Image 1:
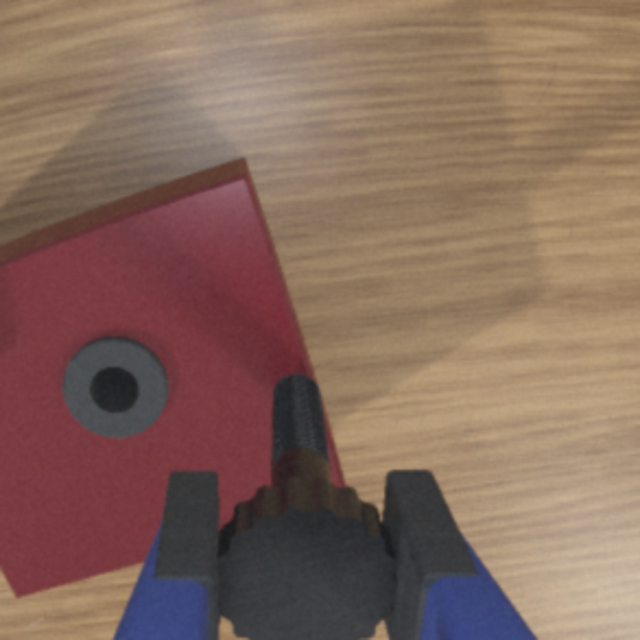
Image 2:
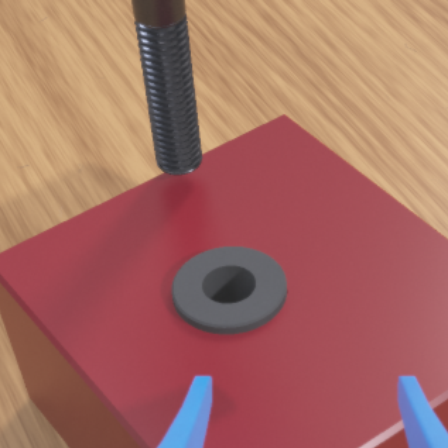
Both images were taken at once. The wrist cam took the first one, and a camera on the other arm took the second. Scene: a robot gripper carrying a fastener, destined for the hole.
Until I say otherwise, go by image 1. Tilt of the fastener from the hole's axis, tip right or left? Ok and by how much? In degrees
Right, 3°
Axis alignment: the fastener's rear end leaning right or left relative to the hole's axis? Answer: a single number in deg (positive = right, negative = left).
-3
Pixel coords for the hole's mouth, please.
(114, 390)
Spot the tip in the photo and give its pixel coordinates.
(296, 395)
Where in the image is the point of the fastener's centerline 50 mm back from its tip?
(303, 519)
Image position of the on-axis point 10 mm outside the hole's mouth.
(107, 408)
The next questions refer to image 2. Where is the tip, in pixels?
(179, 160)
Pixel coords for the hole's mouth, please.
(229, 284)
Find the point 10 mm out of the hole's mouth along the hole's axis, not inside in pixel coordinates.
(224, 245)
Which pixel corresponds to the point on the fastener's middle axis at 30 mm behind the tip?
(163, 37)
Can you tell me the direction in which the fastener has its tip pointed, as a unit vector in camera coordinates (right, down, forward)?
[0.02, 0.61, 0.79]
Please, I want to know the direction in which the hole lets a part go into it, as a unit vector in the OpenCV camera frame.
[0.03, 0.64, 0.76]
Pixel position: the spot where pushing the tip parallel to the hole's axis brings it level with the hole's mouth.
(180, 167)
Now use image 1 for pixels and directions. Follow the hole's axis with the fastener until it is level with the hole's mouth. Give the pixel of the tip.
(296, 392)
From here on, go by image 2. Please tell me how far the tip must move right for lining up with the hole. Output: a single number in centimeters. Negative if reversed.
0.67
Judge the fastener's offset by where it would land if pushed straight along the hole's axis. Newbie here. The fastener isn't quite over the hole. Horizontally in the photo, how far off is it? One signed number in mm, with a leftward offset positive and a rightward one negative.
+6.7 mm
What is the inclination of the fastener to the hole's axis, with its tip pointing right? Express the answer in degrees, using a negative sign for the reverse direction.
0
